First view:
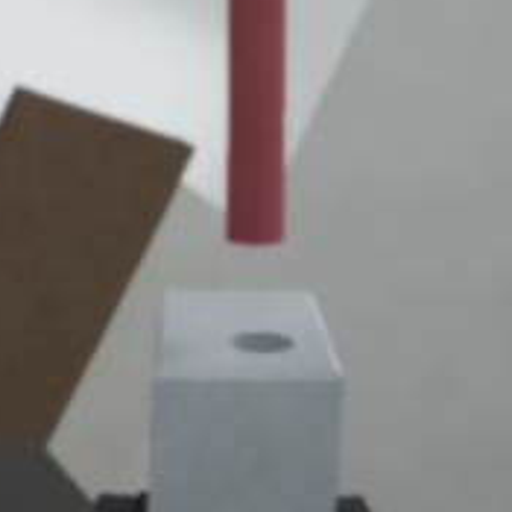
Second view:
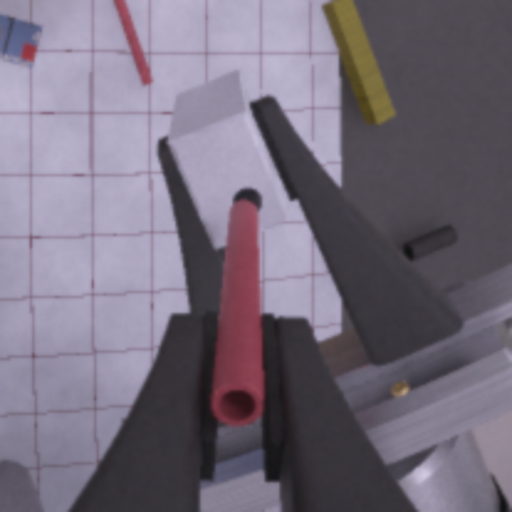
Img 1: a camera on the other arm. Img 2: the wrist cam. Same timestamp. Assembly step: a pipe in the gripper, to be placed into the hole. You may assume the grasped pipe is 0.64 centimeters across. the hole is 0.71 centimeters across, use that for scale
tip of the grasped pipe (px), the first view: [255, 239]
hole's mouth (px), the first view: [261, 342]
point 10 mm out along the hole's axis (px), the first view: [264, 255]
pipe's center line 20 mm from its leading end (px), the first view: [256, 55]
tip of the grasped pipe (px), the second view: [243, 214]
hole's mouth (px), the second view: [247, 201]
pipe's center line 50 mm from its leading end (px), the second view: [241, 285]
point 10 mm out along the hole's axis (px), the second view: [249, 214]
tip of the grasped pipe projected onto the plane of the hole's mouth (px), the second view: [241, 199]
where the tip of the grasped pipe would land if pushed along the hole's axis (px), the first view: [251, 338]
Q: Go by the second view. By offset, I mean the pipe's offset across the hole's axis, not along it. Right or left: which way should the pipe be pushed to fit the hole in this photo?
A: It should be pushed to the right.
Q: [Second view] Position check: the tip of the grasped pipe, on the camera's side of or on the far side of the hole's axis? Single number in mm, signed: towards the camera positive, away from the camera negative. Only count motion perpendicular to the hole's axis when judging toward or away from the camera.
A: +0.8
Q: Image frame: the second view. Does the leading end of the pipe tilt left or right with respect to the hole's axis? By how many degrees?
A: right, 2 degrees
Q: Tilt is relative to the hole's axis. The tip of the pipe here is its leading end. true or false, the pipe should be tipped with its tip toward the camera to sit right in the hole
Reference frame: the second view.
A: true
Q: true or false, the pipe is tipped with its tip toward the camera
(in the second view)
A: false
